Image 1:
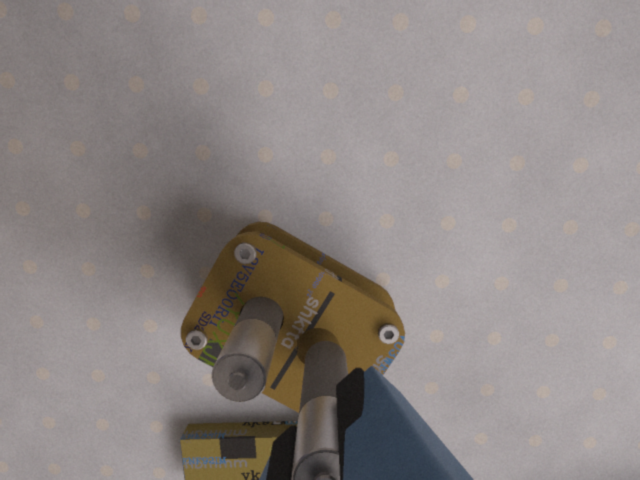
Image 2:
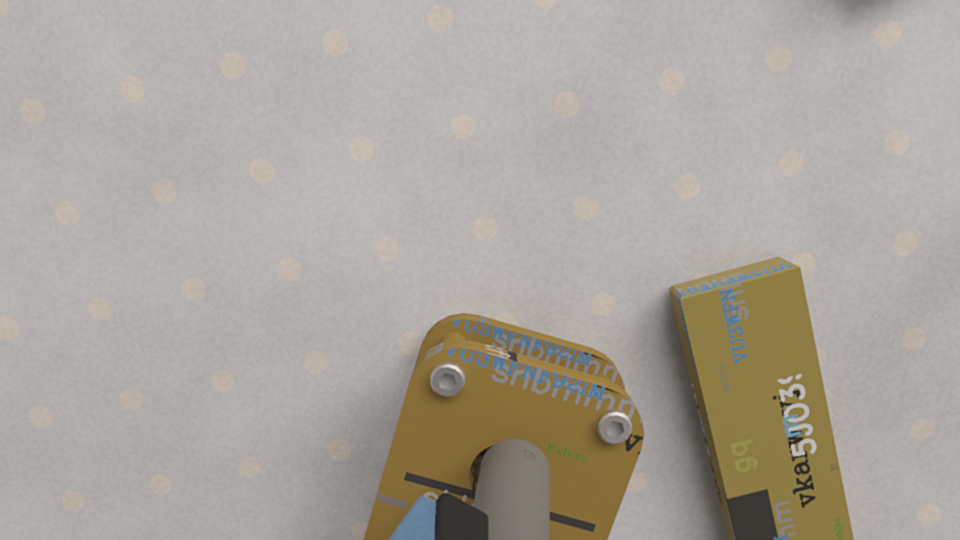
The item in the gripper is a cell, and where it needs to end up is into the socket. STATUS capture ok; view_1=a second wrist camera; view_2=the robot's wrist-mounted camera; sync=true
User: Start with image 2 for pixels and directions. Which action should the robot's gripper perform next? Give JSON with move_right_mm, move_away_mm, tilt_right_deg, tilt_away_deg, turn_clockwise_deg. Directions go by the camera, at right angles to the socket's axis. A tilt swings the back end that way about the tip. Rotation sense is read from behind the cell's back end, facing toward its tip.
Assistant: {"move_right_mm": -1.6, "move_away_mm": 2.5, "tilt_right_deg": 5, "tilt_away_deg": -1, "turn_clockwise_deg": 0}
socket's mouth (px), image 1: (317, 348)
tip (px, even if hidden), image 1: (325, 359)
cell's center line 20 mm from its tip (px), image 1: (325, 400)
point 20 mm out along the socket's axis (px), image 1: (315, 392)
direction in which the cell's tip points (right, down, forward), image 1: [0.01, -0.13, 0.99]
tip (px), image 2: (515, 468)
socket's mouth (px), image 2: (505, 476)
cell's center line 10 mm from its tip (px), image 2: (511, 505)
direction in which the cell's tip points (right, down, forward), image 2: [0.09, -0.23, 0.97]
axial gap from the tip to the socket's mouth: 2.2 mm
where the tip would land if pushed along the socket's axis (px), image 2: (514, 461)
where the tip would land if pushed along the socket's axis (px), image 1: (325, 355)

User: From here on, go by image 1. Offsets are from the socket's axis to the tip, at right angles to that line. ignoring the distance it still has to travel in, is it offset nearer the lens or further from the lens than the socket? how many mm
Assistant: further from the lens, 2.0 mm

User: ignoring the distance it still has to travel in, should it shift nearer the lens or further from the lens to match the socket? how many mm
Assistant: nearer the lens, 2.0 mm

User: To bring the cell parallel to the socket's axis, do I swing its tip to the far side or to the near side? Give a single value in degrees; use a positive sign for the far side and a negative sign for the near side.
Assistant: -5

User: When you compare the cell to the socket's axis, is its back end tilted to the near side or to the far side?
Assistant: near side
